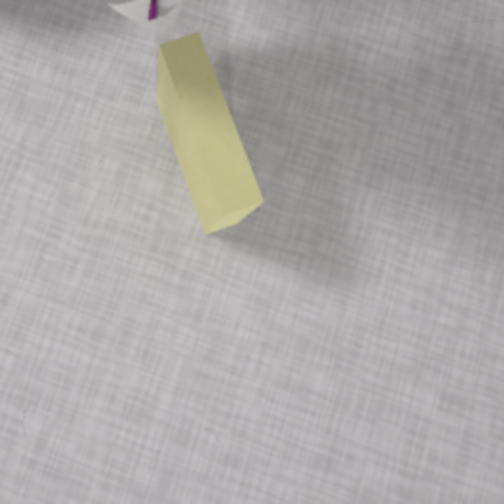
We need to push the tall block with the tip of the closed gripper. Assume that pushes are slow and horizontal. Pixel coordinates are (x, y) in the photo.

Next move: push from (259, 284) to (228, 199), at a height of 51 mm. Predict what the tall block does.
It slides along with almost no turn.
